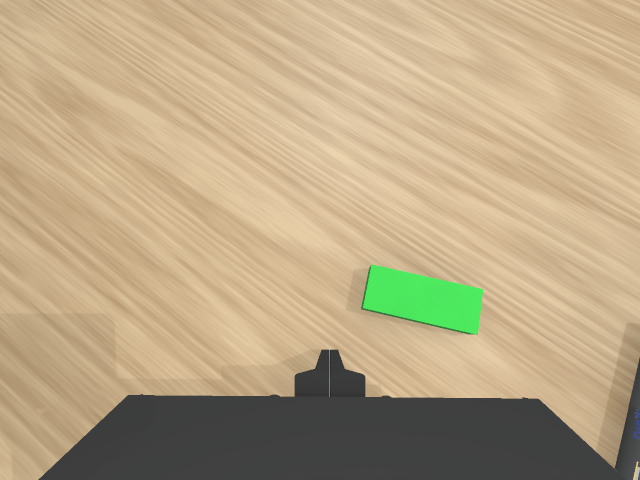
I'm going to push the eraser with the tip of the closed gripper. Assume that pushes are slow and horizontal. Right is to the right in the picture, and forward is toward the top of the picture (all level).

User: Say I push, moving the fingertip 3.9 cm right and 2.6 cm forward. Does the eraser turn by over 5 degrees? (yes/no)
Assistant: yes

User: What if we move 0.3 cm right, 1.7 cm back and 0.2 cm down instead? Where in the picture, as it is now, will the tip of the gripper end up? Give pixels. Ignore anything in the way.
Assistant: (337, 399)

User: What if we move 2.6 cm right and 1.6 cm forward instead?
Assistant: (383, 327)

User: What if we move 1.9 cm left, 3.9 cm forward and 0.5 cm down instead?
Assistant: (292, 280)
